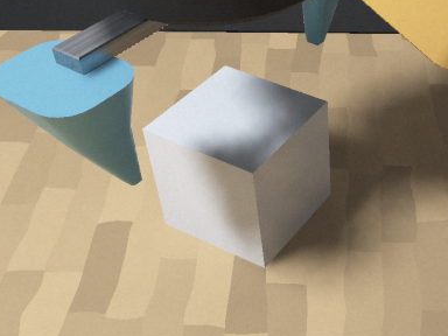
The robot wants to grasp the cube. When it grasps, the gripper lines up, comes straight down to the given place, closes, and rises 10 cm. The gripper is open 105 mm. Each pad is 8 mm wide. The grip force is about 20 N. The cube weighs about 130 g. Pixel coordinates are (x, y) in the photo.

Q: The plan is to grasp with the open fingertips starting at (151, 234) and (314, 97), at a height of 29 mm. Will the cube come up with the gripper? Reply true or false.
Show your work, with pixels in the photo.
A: Way in: clear.
The fingers overlap it by 23 mm from their tips.
Width at the pads: 51 mm
Once gripped, the pads press on it head-on.
Weight: about 130 g
Center of mass: (244, 164), 1 mm horizontally from the middle of where it's gripped
The pads can hold that.
Answer: true
